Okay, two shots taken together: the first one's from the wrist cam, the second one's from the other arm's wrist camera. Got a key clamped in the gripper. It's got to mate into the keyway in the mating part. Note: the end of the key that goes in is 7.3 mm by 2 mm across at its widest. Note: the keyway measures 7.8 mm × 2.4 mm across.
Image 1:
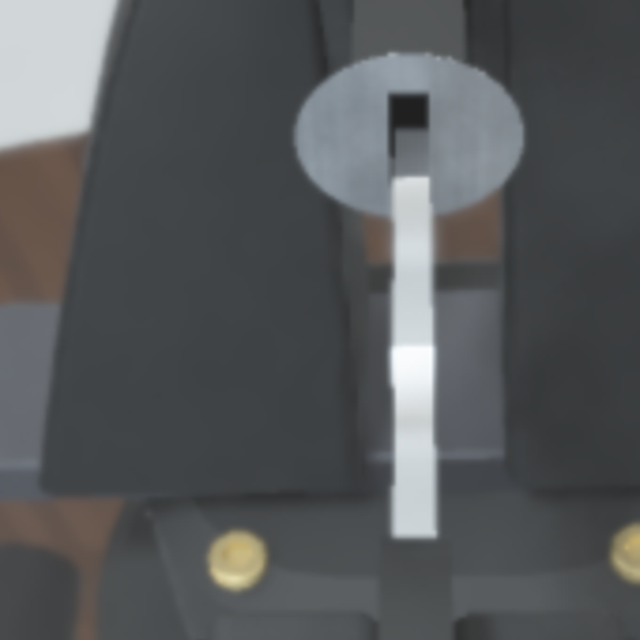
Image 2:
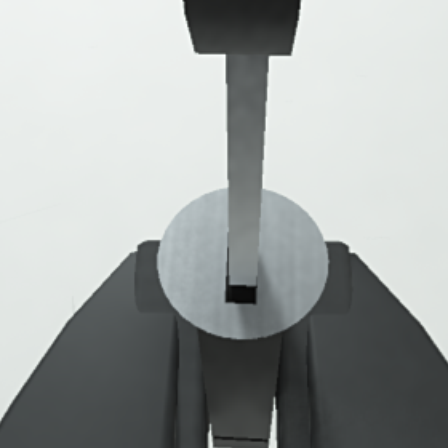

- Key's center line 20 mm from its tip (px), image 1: [414, 422]
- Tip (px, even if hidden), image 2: [244, 258]
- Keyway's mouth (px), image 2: [242, 257]

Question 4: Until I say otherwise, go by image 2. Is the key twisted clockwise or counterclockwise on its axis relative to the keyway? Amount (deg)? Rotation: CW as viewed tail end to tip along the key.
0 deg
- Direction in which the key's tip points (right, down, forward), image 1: [0.02, -0.81, 0.59]
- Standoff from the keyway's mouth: 0.2 mm
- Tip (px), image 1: [411, 143]
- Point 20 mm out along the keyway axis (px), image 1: [407, 418]
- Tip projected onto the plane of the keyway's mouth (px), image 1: [411, 141]
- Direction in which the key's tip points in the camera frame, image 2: [0.03, 0.56, 0.83]
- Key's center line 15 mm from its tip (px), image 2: [246, 145]
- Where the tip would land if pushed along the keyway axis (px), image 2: [244, 259]
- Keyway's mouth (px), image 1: [409, 140]
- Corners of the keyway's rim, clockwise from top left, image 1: [387, 91], [429, 90], [429, 186], [389, 186]
